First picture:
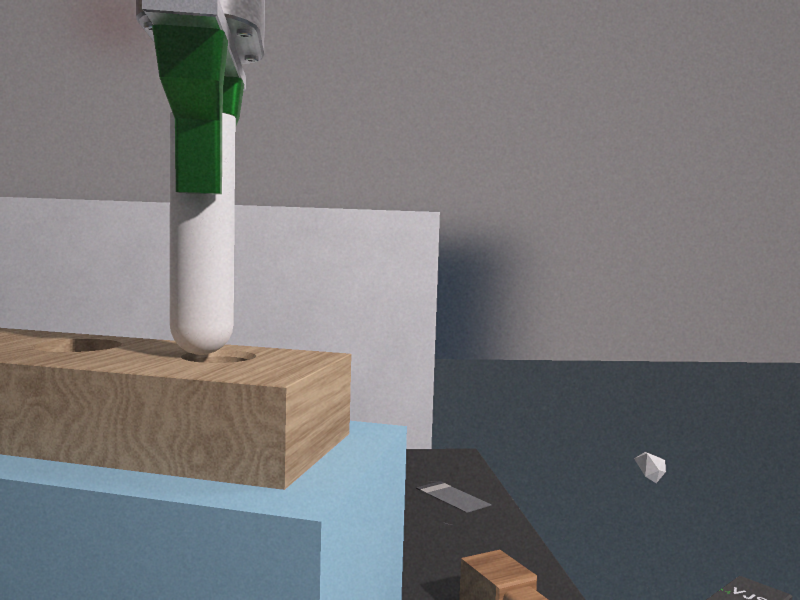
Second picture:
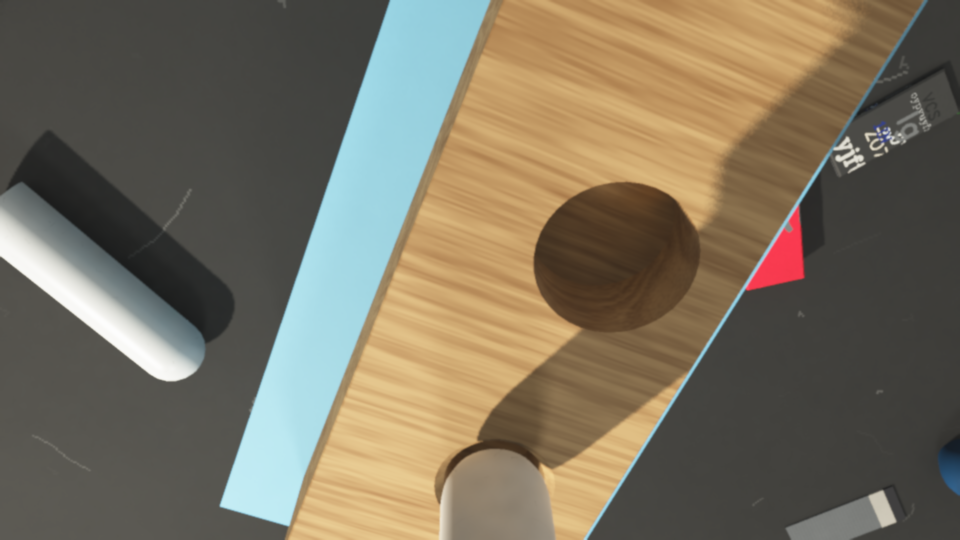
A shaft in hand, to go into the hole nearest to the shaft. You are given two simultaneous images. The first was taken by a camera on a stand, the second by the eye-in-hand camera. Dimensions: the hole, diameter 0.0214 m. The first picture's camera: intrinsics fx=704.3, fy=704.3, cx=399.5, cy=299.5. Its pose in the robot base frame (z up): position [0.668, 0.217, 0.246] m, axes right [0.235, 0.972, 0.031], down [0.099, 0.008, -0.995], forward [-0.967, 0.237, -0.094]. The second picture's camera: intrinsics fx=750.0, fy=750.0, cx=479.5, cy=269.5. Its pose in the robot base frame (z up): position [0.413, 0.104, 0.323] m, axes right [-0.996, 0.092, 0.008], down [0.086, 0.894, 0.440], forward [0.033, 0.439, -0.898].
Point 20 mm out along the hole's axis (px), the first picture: (219, 298)
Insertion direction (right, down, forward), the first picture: [-0.03, 1.00, 0.09]
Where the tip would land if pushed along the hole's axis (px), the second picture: (493, 465)
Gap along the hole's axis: 1 mm
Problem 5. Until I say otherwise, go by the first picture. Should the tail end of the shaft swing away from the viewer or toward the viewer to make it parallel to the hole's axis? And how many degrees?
Toward, 1°
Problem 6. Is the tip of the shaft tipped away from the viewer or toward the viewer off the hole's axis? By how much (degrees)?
Toward, 1°
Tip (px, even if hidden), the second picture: (493, 468)
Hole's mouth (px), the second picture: (494, 487)
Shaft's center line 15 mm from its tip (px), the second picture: (496, 522)
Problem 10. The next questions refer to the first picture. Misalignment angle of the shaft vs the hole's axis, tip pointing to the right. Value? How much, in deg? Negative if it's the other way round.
0
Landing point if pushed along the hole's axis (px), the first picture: (201, 356)
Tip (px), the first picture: (201, 353)
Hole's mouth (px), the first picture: (219, 356)
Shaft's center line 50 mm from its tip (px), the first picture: (202, 208)
